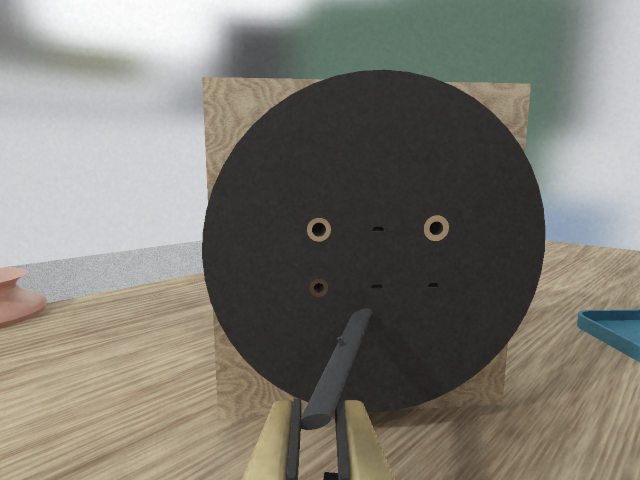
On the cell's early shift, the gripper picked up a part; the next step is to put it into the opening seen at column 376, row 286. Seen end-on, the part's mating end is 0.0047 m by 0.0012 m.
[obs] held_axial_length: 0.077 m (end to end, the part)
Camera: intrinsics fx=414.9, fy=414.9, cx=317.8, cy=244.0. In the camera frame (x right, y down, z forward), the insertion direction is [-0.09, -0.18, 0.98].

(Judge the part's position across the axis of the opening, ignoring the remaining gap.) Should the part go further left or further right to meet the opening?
right

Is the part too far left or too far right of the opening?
left

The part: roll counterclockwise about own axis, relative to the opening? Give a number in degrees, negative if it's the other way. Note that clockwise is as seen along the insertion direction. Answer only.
26

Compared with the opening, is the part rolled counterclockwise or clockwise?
Counterclockwise

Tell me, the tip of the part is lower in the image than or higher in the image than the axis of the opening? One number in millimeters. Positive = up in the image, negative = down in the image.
-9.5
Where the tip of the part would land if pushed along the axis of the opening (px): [362, 308]
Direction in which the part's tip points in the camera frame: [0.27, -0.22, 0.94]

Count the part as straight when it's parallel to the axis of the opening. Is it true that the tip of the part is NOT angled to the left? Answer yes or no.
yes

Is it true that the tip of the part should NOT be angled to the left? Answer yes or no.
no
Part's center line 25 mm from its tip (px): [352, 334]
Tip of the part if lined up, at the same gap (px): [377, 288]
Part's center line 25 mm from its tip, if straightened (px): [377, 332]
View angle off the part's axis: 24°
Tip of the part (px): [363, 309]
